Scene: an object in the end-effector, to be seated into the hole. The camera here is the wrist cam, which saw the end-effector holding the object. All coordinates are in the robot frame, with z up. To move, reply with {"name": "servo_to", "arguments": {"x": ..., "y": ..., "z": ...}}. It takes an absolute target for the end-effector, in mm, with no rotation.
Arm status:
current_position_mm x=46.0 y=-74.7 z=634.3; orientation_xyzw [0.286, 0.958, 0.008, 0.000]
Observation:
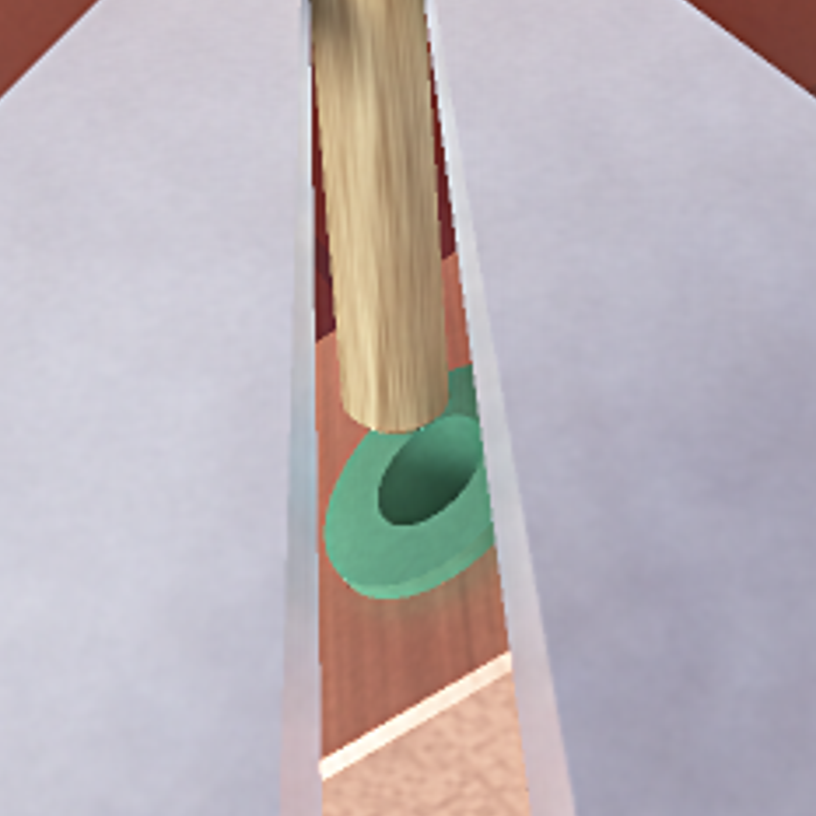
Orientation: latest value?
[0.286, 0.958, 0.008, 0.000]
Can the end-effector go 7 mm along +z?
{"name": "servo_to", "arguments": {"x": 46.0, "y": -74.7, "z": 641.3}}
